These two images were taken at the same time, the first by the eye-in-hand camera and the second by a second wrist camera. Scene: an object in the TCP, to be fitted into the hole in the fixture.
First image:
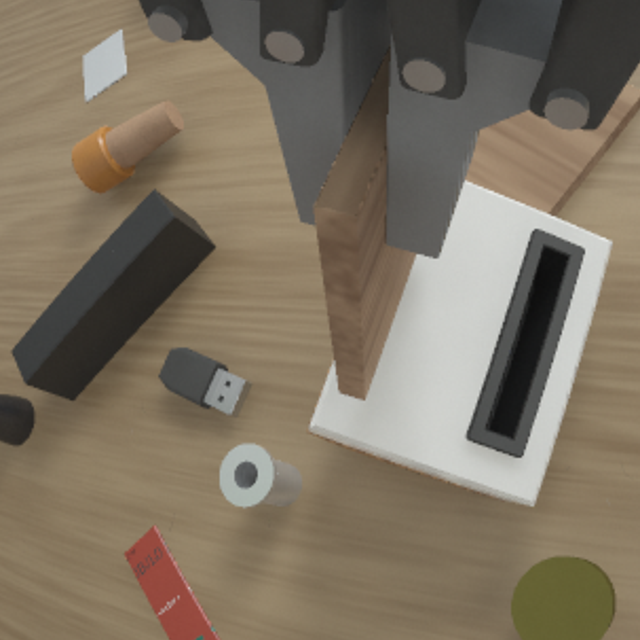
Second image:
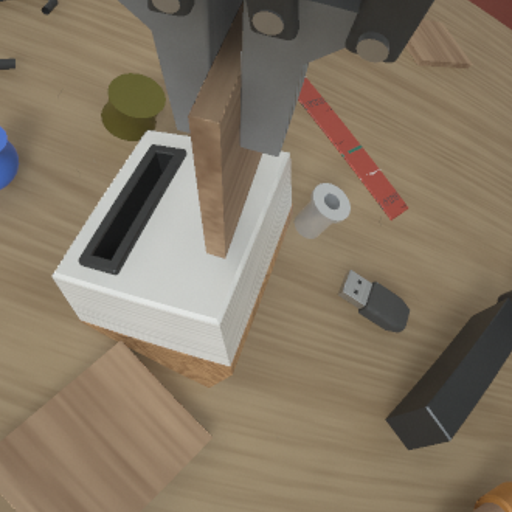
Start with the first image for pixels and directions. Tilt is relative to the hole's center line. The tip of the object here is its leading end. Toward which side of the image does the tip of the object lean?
Right

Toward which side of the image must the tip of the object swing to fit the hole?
Left

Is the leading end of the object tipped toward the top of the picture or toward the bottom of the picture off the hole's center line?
down

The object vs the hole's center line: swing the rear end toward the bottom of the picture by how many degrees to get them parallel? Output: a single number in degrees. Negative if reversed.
16.0

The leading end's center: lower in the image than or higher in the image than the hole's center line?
higher

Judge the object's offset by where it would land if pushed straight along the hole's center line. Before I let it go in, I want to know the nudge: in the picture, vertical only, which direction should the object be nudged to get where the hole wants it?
Down
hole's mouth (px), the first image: (530, 339)
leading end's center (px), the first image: (386, 302)
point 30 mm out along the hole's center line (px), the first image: (578, 315)
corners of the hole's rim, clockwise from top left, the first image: (544, 245), (569, 255), (513, 438), (486, 429)
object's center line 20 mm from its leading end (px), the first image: (387, 252)
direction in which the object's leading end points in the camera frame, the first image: [-0.01, 0.40, 0.92]
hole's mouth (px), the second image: (134, 200)
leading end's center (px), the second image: (240, 187)
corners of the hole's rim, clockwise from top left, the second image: (156, 151), (173, 154), (110, 259), (92, 254)
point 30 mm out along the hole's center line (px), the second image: (109, 127)
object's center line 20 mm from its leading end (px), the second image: (241, 150)
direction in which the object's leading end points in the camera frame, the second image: [-0.01, 0.40, 0.92]
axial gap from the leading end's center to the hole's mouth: 8.7 mm
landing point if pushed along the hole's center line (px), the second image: (243, 207)
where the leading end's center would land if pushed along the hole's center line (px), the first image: (381, 310)

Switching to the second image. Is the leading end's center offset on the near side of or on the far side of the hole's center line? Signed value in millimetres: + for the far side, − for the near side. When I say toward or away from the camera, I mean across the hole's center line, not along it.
-13.8

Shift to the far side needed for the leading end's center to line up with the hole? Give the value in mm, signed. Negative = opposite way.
13.8
